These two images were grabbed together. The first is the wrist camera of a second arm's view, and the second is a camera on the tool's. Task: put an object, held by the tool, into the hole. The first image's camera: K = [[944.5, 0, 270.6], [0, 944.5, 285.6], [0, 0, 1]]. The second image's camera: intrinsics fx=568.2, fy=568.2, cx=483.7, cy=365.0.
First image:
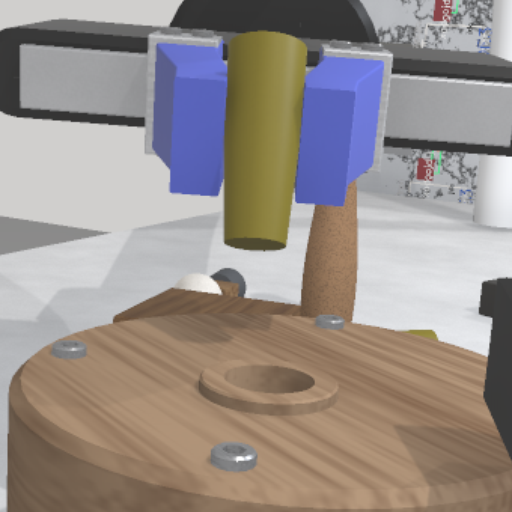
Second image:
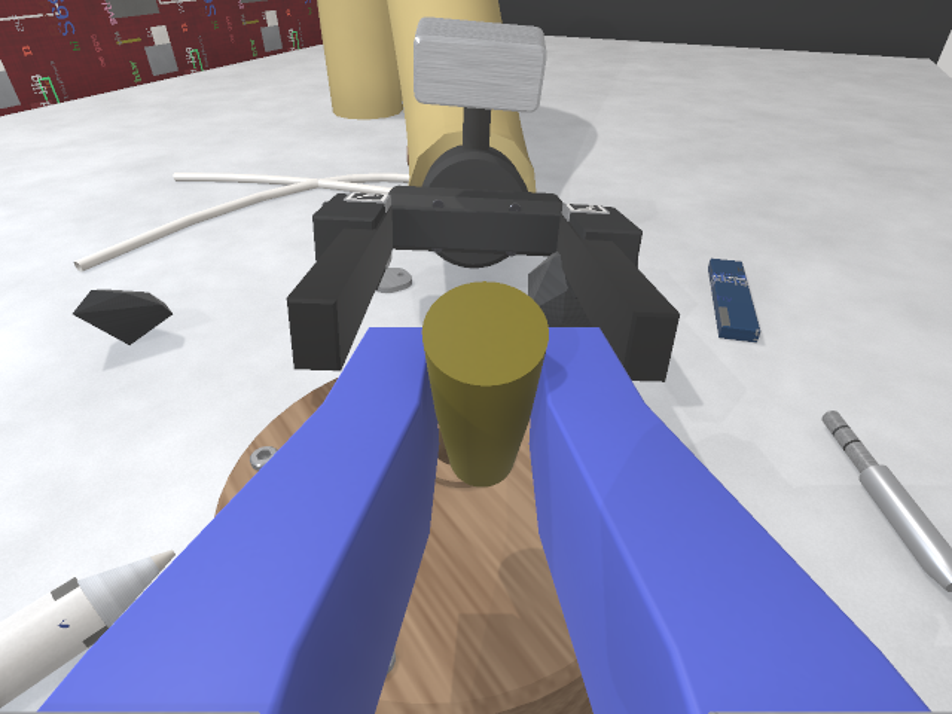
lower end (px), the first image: [255, 244]
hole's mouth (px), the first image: [269, 378]
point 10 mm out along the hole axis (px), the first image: [273, 322]
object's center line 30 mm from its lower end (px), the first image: [264, 95]
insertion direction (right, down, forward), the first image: [-0.07, 0.98, 0.21]
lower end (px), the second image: [481, 455]
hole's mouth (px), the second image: [463, 442]
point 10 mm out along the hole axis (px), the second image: [462, 410]
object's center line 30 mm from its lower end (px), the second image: [484, 371]
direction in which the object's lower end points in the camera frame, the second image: [-0.01, 0.52, 0.85]
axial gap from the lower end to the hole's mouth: 19.2 mm
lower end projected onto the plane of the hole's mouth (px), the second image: [481, 522]
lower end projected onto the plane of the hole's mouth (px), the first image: [248, 341]
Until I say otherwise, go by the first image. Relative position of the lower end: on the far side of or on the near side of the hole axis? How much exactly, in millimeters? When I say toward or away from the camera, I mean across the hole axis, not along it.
far side, 23.0 mm
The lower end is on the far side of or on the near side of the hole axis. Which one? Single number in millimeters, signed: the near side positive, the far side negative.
-23.0
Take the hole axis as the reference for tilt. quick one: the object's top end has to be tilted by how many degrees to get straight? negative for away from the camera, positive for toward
+21°
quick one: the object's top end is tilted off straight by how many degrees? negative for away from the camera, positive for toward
-21°
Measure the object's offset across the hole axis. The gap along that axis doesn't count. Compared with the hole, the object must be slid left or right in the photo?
Right
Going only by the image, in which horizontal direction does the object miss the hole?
Leftward
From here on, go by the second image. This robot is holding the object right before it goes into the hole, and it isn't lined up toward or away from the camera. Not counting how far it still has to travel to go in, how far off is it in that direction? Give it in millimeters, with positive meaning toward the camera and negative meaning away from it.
+23.1 mm
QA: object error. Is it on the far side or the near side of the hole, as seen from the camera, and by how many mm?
Near side, 23.1 mm
